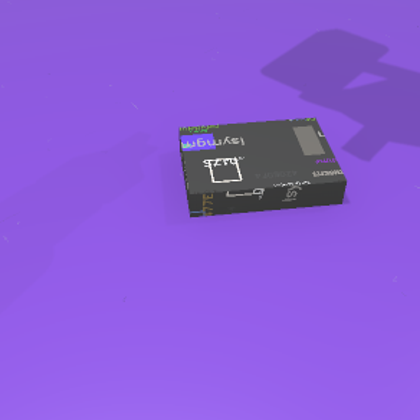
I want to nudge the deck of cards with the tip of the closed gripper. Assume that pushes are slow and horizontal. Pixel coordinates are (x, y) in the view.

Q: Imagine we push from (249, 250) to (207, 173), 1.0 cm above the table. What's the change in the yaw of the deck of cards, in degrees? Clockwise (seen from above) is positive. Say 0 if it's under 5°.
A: 27
